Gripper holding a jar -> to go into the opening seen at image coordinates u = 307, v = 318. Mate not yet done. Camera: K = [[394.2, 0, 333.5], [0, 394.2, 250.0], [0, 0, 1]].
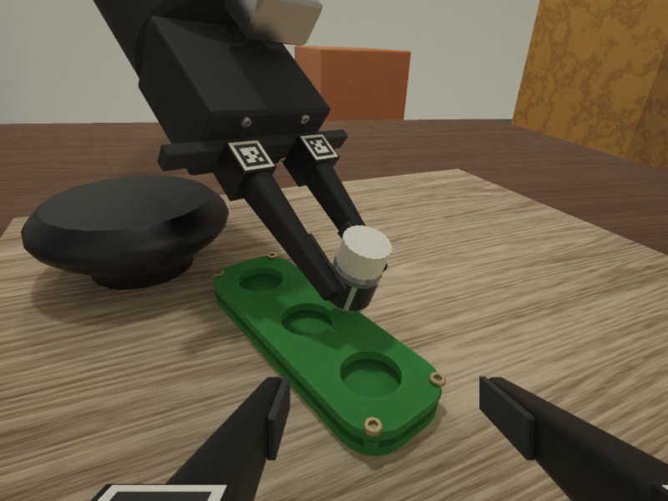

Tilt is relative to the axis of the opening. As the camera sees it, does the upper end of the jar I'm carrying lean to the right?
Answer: Yes
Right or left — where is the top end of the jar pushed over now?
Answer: It is pushed over to the right.
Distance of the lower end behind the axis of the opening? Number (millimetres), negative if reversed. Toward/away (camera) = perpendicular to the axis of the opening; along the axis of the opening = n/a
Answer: 4
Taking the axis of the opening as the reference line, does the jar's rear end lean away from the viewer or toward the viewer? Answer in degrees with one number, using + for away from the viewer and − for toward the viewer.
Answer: -13
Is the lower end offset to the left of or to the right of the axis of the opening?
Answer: right
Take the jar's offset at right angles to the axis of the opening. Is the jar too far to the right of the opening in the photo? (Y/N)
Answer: Y
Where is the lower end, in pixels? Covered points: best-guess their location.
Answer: (346, 297)
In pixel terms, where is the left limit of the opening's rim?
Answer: (281, 317)
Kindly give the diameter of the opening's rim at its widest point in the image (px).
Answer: 52 px
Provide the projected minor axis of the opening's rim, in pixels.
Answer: 32 px
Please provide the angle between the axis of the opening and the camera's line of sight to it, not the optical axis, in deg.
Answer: 52°
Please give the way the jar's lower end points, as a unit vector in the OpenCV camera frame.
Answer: [-0.24, 0.74, 0.63]
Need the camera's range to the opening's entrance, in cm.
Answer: 18.5 cm
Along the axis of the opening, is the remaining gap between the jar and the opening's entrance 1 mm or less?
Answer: no
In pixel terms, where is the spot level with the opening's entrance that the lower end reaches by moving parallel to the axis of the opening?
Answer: (345, 313)
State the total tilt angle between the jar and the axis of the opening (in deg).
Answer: 17°
